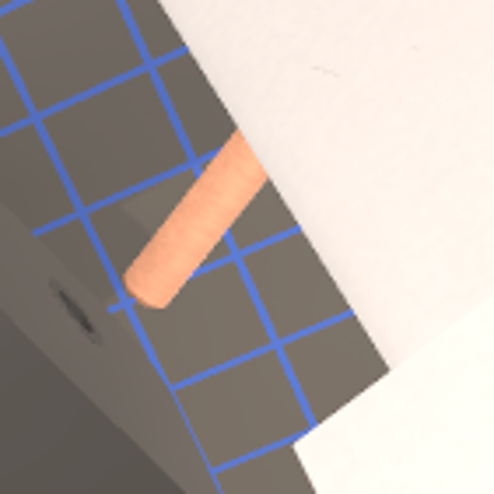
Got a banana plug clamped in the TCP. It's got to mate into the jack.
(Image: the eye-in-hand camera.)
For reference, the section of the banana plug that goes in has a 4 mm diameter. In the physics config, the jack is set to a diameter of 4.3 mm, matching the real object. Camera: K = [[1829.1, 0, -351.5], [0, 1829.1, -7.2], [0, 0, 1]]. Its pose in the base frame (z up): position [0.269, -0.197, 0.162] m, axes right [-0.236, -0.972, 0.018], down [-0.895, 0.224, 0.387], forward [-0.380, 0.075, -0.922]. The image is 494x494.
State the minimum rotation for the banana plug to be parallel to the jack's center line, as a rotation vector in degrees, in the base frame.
[2, 1, -19]
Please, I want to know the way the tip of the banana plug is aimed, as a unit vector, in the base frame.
[-0.74, 0.67, -0.05]
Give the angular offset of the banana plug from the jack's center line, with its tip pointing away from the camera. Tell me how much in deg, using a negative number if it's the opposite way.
13.1
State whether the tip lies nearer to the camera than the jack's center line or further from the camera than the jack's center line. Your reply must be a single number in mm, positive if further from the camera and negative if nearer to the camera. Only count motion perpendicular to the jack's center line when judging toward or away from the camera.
-1.7
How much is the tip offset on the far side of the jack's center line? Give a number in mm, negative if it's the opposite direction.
-1.7
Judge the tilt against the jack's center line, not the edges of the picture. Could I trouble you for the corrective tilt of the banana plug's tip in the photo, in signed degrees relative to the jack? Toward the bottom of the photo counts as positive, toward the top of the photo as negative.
-13.8°
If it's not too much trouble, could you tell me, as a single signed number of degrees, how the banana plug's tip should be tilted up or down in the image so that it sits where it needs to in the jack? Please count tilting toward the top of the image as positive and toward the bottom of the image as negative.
+13.8°
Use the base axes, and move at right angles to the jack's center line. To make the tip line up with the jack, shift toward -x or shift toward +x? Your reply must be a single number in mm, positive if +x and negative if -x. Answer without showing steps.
0.6
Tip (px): (140, 295)
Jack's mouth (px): (76, 312)
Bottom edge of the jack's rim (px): (92, 333)
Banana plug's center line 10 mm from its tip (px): (215, 200)
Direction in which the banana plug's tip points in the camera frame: [-0.47, 0.80, 0.38]
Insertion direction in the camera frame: [-0.73, 0.63, 0.25]
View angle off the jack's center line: 79.4°
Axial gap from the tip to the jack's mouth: 5.2 mm
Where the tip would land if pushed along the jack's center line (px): (88, 334)
